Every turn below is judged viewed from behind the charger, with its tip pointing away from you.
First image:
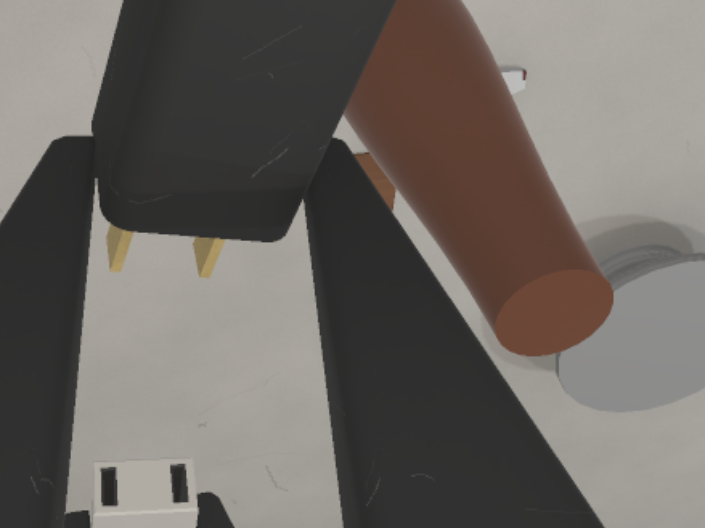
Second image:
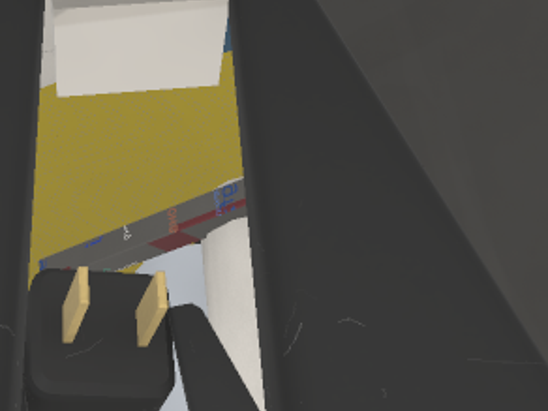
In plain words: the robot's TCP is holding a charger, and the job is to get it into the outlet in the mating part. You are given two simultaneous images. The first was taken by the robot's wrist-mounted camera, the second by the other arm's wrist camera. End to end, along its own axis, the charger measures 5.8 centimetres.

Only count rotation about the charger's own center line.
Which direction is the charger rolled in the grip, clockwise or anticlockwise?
anticlockwise
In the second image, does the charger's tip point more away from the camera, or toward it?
toward
